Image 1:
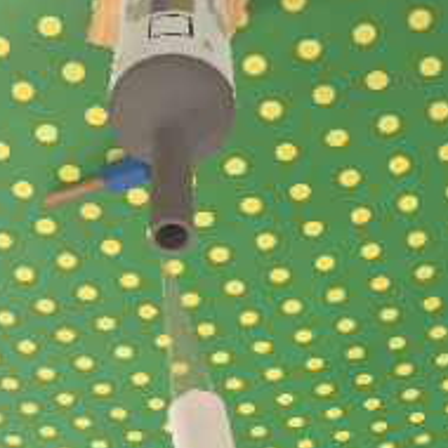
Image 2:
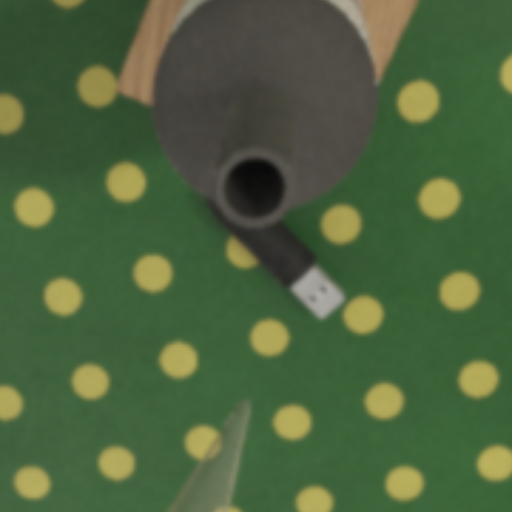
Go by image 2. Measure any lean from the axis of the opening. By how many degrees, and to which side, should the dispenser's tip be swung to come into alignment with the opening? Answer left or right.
7.7 degrees, left
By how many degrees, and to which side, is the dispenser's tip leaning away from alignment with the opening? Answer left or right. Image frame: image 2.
7.7 degrees, right
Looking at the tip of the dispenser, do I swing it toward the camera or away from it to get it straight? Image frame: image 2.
Away
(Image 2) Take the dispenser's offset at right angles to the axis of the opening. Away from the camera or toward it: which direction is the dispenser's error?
Away from the camera.
